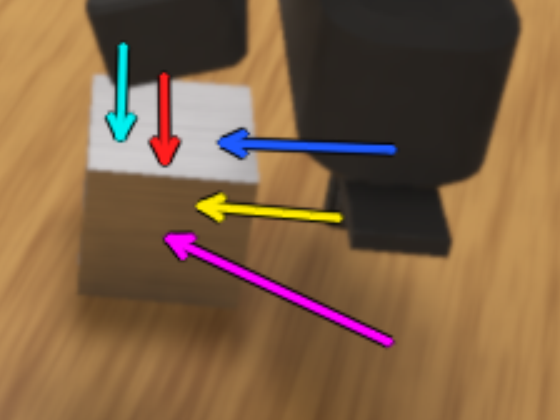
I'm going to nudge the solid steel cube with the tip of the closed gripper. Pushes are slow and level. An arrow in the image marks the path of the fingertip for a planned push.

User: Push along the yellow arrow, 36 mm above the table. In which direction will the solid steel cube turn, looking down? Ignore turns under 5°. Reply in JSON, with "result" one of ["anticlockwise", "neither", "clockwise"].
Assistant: {"result": "clockwise"}
